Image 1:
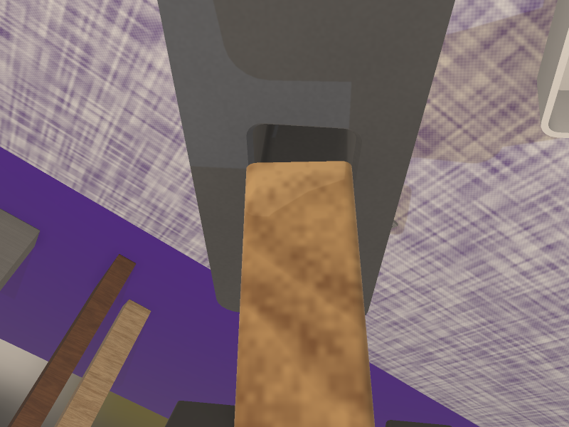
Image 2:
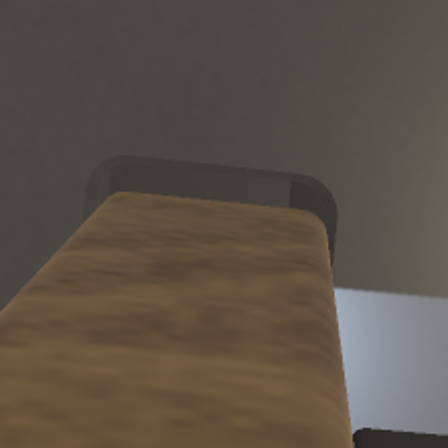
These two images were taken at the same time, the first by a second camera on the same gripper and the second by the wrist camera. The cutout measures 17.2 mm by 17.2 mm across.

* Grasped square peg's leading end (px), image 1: (299, 191)
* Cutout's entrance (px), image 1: (302, 168)
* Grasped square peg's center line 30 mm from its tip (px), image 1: (302, 376)
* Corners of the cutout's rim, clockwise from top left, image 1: (251, 126), (357, 133), (346, 204), (255, 198)
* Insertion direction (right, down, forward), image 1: [0.09, -0.76, 0.65]
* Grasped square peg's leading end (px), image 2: (206, 316)
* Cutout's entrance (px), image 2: (202, 286)
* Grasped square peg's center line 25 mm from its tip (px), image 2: (176, 421)
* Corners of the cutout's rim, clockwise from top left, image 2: (100, 164), (327, 189), (305, 408), (81, 380)
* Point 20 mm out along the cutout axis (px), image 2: (204, 412)
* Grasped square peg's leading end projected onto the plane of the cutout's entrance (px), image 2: (205, 286)
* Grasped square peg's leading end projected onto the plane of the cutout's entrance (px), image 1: (301, 168)
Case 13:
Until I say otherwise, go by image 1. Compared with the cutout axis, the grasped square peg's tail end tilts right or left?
Right
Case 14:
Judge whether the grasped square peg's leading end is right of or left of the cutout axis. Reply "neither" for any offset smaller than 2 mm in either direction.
neither
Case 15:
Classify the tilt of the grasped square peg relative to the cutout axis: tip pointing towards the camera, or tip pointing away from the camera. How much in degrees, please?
Towards, 10 degrees
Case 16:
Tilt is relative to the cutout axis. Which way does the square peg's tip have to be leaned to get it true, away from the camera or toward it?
Away
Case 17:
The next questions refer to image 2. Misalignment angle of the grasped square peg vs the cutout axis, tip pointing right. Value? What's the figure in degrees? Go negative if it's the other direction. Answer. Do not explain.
4
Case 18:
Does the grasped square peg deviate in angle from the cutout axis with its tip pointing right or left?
Right
